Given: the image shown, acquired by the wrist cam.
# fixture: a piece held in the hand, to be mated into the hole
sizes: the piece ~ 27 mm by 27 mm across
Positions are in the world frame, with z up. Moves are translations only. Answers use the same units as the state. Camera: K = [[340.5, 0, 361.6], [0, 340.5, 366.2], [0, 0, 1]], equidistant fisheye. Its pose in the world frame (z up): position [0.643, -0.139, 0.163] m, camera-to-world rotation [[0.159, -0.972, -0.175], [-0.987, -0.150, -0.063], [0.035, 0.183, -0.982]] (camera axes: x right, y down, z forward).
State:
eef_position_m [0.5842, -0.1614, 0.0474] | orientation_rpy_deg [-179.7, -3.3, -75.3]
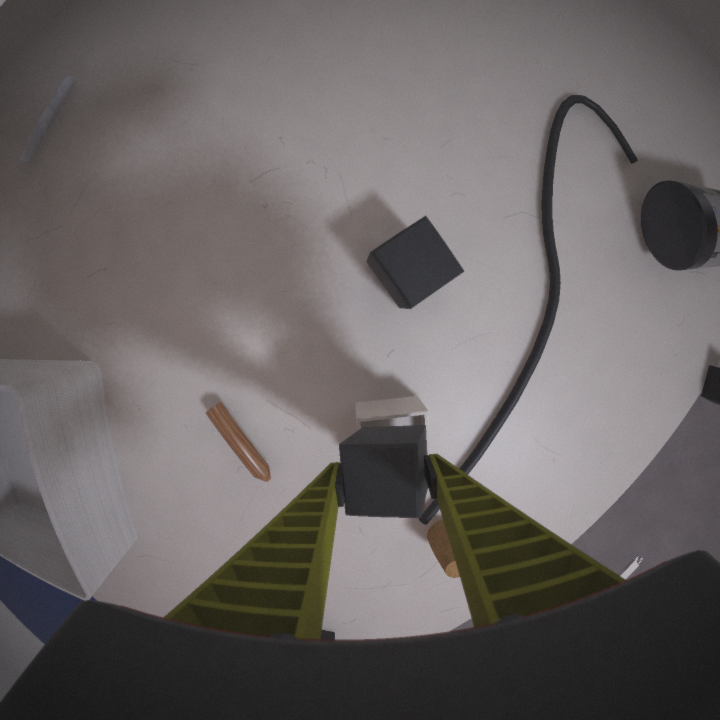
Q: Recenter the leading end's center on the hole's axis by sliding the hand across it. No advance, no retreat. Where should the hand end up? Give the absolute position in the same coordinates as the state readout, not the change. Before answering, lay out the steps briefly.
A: Now at [0.5842, -0.1614, 0.0474]
Move by [0.0010, -0.0001, 0.0000]
x: 0.5842 + 0.0010 = 0.5852
y: -0.1614 - 0.0001 = -0.1615
z: 0.0474 + 0.0000 = 0.0474
So: [0.5852, -0.1615, 0.0474]
